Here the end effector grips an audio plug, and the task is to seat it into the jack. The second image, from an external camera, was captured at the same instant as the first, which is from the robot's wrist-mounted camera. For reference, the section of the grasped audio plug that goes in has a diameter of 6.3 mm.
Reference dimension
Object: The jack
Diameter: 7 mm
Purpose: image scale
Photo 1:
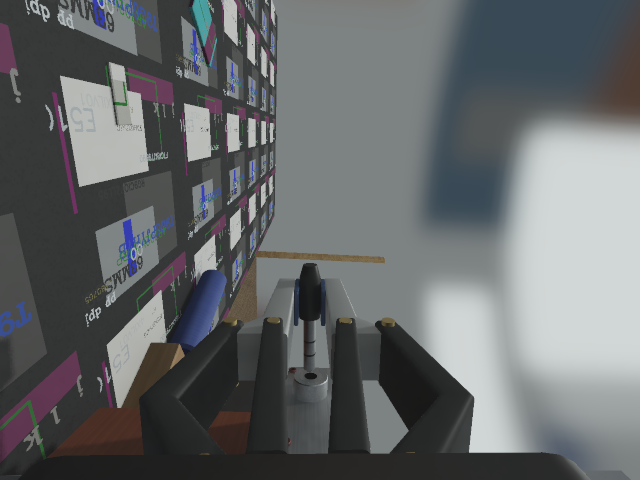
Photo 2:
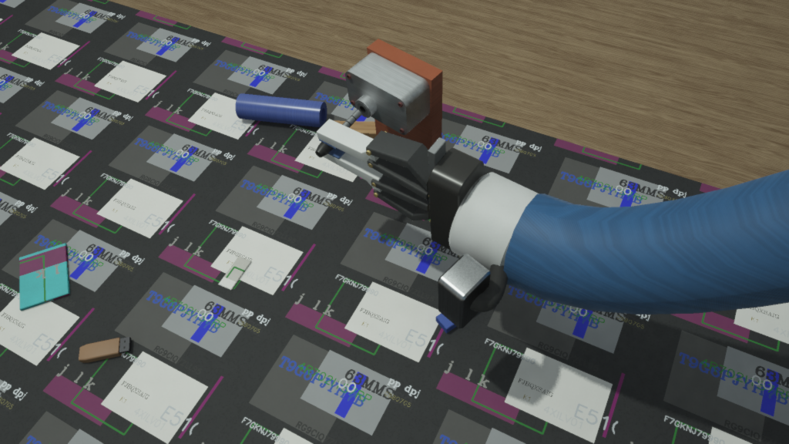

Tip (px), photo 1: (309,369)
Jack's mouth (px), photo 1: (310,376)
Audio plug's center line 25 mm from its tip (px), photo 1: (309,325)
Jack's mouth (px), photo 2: (362,109)
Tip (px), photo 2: (359,112)
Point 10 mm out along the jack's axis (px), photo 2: (355,115)
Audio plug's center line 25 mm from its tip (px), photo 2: (342,129)
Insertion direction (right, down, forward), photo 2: [0.65, -0.64, 0.42]
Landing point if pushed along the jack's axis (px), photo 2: (362,109)
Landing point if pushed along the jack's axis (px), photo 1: (308,375)

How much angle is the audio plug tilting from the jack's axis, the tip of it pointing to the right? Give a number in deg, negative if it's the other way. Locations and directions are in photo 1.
2

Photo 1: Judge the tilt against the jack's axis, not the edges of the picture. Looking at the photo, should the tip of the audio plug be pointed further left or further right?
It should be pointed further left.

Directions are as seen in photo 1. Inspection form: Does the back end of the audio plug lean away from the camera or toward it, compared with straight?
The back end leans 5° toward the camera.

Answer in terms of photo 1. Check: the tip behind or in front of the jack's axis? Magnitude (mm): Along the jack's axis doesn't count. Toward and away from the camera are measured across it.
Behind, 0.6 mm

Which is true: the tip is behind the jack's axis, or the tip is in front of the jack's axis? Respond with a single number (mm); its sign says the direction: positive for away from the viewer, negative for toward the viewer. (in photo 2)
1.2
